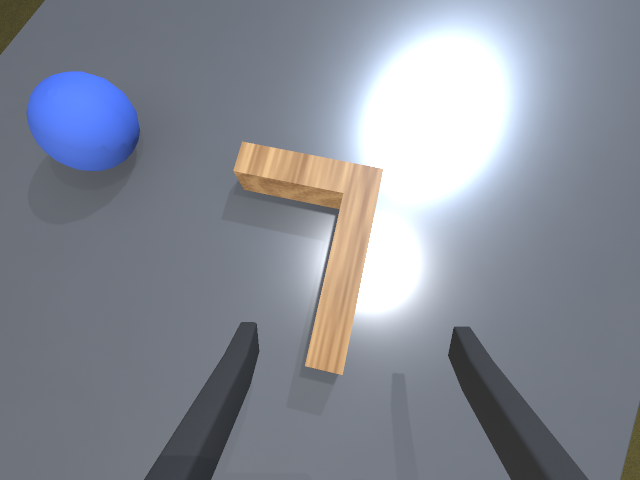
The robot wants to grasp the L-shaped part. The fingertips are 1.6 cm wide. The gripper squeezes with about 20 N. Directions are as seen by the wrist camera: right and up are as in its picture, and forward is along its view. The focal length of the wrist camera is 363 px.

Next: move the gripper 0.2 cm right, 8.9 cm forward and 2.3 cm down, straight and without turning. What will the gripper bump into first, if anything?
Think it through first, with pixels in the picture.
Path of the gripper's tip: [353, 340] to [344, 337]
Height above the table: 9.0 cm to -0.1 cm
After 8.6 cm, a finger hits the table at [282, 346].
Answer: The table
